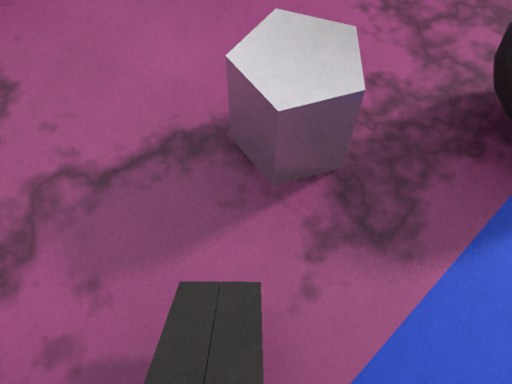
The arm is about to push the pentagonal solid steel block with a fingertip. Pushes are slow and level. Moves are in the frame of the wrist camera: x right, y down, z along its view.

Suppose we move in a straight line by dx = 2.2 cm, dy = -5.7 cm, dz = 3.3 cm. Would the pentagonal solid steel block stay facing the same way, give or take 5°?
Yes.
